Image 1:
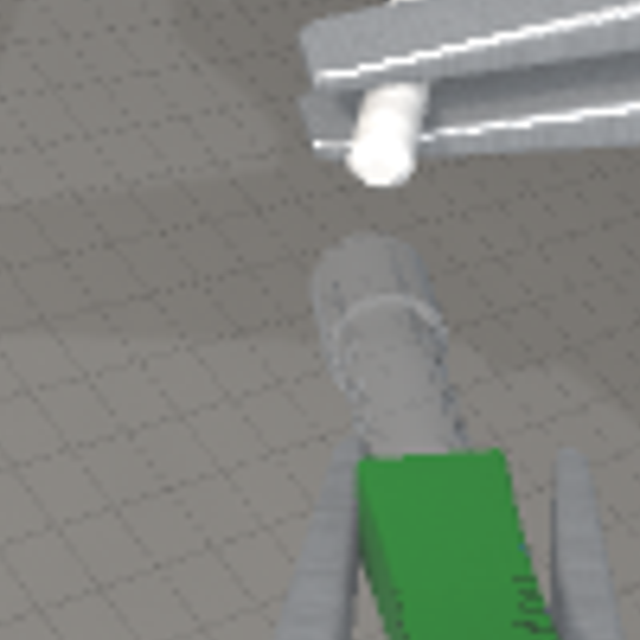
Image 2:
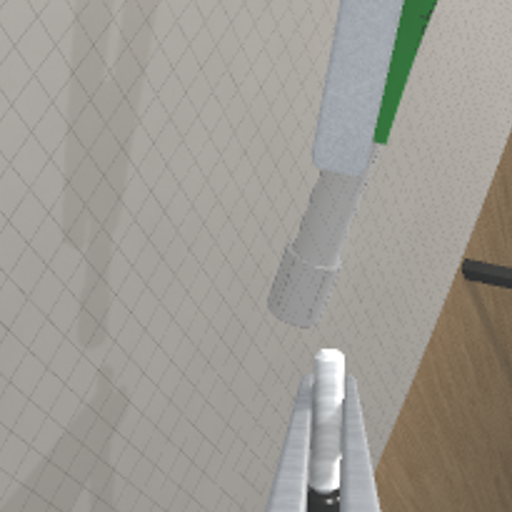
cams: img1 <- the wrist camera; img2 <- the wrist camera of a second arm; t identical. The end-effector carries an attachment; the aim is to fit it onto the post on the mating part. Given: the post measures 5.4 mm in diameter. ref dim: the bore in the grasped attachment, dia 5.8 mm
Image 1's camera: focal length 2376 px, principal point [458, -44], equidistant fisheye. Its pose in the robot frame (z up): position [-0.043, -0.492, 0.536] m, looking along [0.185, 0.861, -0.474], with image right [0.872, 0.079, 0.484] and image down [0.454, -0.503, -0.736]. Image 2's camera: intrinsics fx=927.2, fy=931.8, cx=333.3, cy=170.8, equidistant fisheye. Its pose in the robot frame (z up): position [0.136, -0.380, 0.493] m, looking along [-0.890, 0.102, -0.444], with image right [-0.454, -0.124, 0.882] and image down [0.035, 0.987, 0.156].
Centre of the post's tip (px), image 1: [378, 173]
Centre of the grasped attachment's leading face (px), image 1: [369, 285]
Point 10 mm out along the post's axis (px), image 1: [359, 253]
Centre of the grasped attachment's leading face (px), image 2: [293, 312]
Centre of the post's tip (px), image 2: [329, 350]
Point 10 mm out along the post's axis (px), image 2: [331, 294]
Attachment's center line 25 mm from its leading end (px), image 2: [341, 183]
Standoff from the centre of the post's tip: 7 mm
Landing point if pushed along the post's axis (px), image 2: [291, 349]
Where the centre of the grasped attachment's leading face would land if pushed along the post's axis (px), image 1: [381, 232]

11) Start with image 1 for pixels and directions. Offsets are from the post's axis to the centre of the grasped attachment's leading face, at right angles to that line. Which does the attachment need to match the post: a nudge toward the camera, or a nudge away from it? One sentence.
It needs a nudge toward the camera.

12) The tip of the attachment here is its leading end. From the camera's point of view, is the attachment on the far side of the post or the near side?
The far side

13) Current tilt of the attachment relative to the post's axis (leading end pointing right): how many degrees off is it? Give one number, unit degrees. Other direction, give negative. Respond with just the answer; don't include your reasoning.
-12

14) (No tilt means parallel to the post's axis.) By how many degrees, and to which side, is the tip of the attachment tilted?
12° to the left

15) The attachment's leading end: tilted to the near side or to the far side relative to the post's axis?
Far side

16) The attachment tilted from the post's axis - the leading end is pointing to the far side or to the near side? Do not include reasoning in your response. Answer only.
Far side
